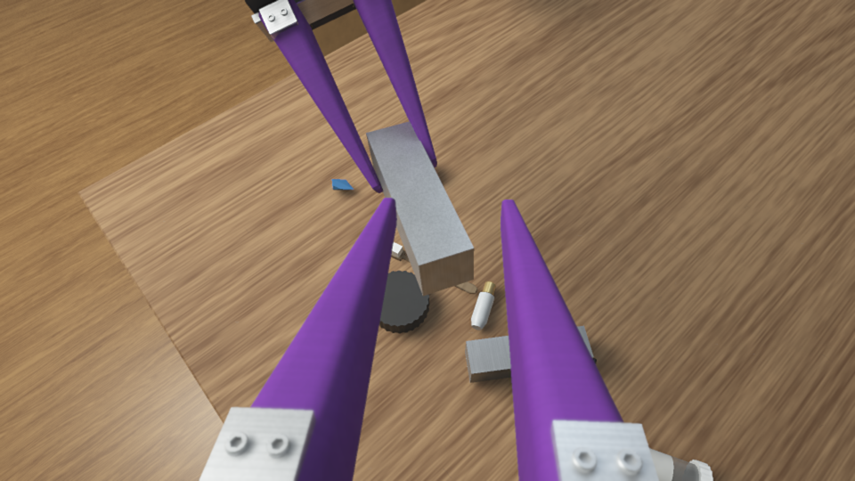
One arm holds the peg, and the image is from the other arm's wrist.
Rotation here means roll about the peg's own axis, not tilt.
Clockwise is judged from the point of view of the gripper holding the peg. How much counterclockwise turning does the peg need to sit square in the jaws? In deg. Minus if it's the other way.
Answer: -13
